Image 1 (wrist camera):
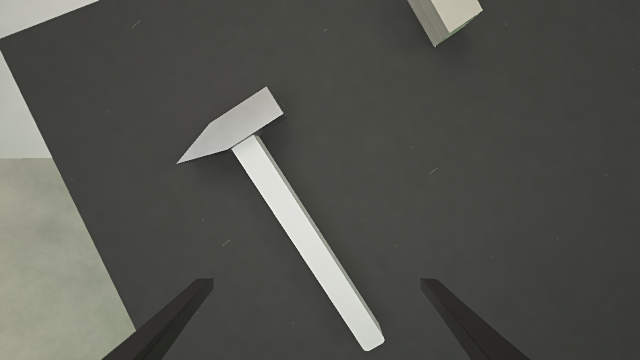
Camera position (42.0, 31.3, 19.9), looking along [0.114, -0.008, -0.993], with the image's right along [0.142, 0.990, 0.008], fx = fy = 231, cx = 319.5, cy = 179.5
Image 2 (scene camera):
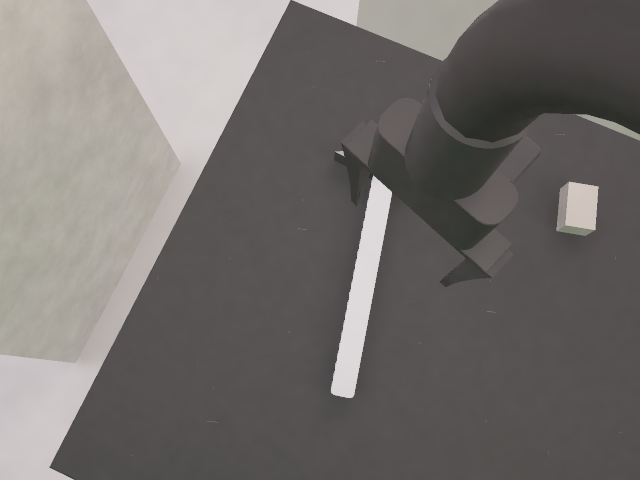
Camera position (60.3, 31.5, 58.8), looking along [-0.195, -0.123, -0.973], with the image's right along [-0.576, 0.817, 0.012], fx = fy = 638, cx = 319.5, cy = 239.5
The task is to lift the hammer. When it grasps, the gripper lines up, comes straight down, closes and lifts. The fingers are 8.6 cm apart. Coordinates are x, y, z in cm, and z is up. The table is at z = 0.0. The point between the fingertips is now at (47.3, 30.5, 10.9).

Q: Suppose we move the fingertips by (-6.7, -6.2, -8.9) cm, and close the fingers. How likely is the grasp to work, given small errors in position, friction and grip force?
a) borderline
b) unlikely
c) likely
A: a

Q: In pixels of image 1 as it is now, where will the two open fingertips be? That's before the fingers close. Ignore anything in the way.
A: (169, 148) and (281, 149)

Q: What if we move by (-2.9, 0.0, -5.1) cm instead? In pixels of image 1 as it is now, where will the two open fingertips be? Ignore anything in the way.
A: (241, 193) and (379, 193)

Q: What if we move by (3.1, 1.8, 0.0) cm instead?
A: (269, 344) and (468, 344)

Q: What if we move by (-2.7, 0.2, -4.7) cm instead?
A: (243, 197) and (385, 198)
